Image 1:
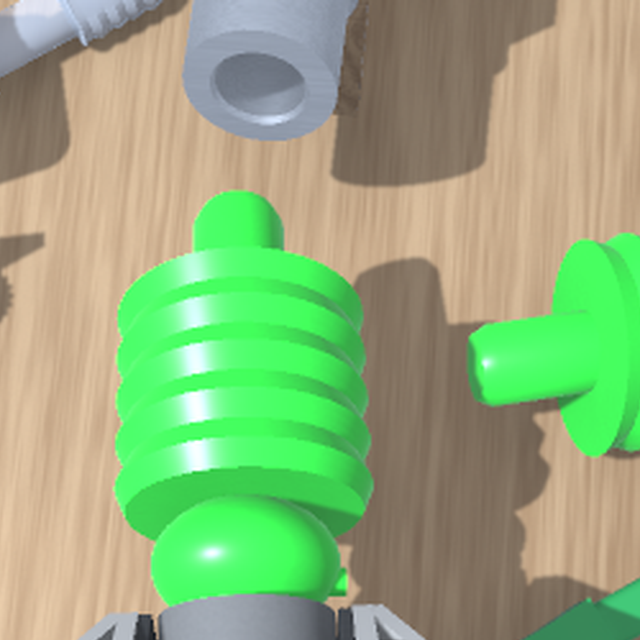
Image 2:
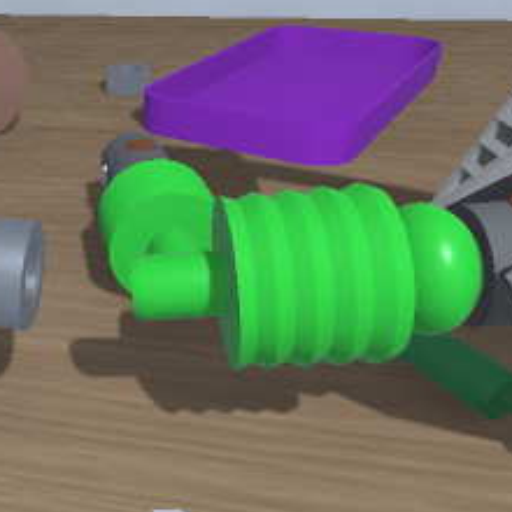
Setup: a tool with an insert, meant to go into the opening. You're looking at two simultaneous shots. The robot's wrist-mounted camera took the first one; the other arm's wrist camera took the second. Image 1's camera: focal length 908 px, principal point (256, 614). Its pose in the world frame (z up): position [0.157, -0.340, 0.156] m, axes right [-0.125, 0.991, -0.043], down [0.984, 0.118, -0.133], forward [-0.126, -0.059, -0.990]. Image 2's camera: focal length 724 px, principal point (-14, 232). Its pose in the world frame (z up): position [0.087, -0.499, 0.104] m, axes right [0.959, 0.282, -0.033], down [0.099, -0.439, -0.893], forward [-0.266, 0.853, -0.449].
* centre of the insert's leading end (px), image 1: (238, 216)
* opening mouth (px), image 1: (259, 90)
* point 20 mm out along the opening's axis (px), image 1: (244, 203)
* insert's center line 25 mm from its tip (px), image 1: (241, 355)
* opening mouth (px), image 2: (33, 275)
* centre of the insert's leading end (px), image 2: (131, 288)
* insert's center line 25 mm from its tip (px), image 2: (249, 280)
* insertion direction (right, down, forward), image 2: [-0.96, -0.10, 0.27]
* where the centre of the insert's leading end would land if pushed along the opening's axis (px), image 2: (32, 276)
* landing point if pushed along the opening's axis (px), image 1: (255, 89)
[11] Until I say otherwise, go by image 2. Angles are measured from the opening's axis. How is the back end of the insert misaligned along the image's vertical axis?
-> Tilted up
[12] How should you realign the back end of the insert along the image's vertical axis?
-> Tilt it down
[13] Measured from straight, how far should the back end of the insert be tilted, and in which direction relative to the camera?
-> 3.8°, toward the camera
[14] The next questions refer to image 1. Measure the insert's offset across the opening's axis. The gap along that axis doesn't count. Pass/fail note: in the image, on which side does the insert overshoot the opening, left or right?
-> Left
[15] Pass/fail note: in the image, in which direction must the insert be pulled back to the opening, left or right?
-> Right
